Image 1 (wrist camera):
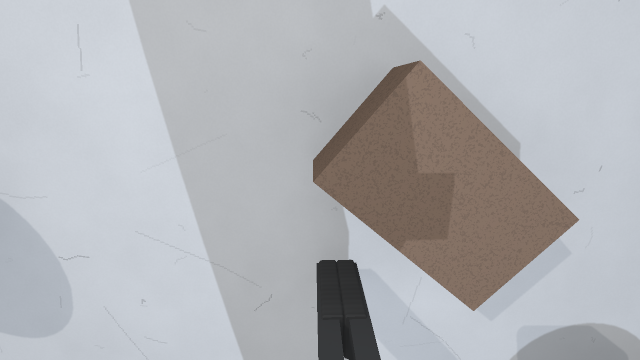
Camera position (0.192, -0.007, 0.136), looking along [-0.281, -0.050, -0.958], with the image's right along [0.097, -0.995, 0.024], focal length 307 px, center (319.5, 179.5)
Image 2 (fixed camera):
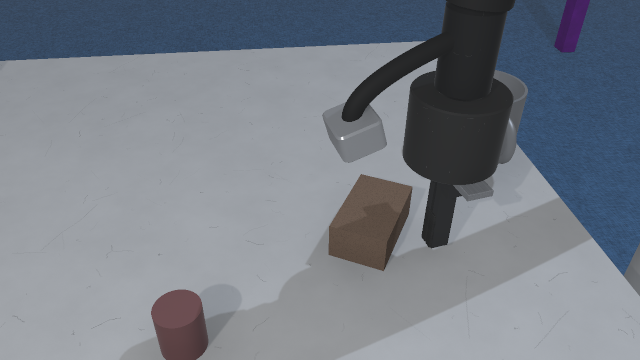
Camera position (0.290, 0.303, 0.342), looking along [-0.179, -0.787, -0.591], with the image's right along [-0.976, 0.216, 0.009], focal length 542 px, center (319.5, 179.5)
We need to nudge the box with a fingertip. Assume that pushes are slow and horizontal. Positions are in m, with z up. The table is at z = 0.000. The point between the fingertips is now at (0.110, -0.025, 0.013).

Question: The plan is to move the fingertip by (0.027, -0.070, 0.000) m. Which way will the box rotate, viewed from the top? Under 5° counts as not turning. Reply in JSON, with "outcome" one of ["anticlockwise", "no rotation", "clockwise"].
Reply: {"outcome": "anticlockwise"}

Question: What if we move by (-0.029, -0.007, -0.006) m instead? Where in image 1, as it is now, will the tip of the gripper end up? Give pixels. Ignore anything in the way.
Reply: (342, 321)
